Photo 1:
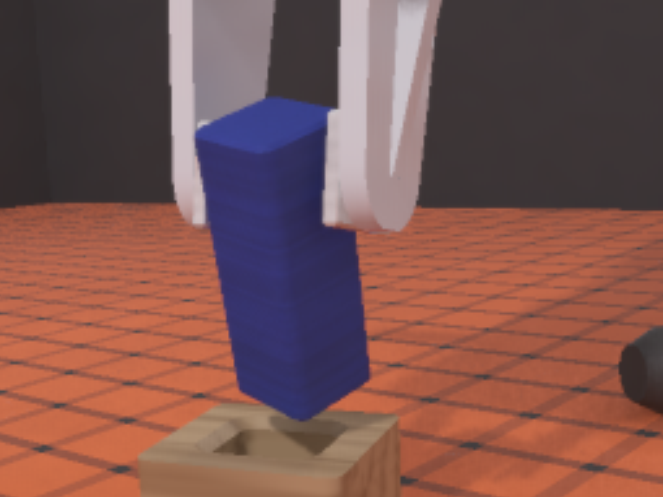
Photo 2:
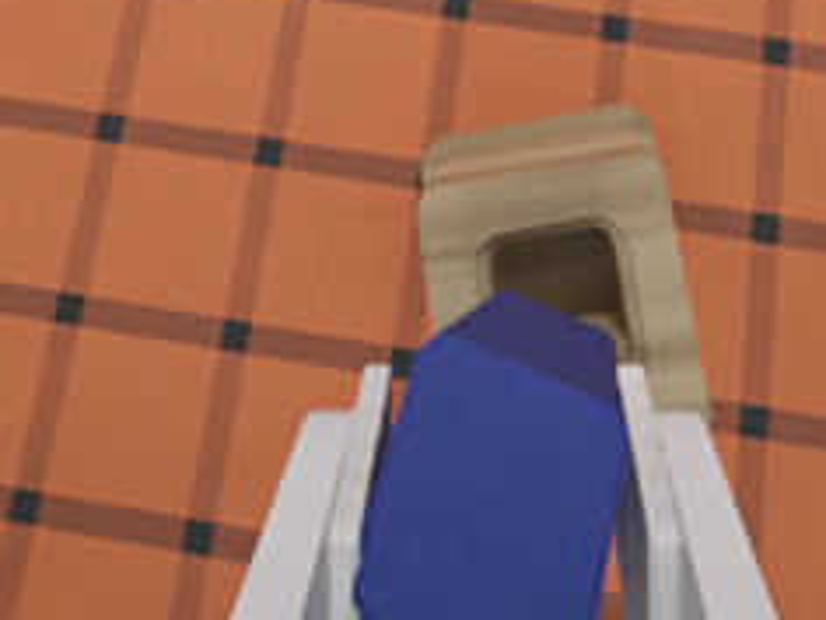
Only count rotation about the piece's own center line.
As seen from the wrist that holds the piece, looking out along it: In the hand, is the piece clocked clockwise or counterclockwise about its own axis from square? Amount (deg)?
clockwise, 18.7°
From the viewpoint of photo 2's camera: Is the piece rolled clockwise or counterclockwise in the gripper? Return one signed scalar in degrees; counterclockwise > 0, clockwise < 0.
-18.7
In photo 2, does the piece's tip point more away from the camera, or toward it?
away
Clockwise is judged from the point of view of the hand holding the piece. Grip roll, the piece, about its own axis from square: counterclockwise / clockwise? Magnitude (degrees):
clockwise, 18.7°
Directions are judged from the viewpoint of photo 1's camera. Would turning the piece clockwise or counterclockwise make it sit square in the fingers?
counterclockwise
